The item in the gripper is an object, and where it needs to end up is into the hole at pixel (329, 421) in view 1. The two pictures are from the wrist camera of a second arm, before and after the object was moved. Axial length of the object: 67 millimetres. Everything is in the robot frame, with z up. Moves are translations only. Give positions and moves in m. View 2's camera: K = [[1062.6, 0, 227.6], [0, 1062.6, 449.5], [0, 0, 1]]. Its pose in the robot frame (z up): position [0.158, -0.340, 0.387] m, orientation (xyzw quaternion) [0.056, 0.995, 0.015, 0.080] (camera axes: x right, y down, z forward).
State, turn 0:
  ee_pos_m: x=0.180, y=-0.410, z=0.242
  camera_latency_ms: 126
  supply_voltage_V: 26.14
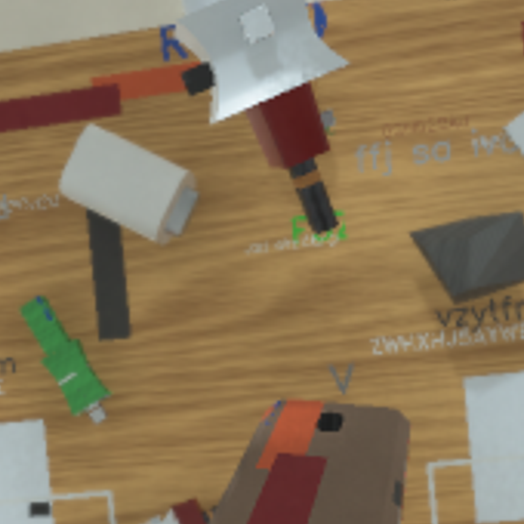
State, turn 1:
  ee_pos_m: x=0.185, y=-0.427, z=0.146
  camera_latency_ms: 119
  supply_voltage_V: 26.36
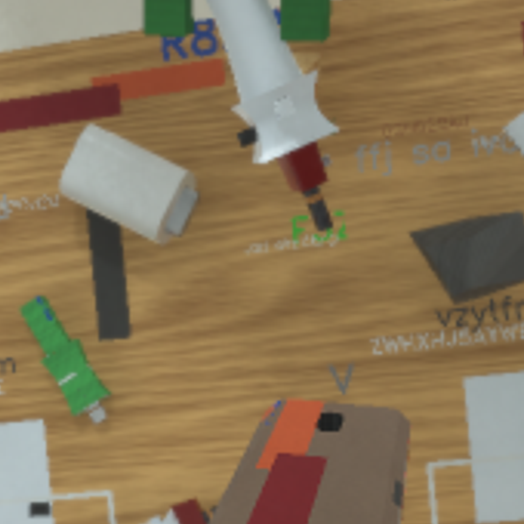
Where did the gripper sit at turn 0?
x=0.180, y=-0.410, z=0.242
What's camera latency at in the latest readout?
119 ms
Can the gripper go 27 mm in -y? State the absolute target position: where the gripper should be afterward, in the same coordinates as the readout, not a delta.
x=0.185, y=-0.454, z=0.146
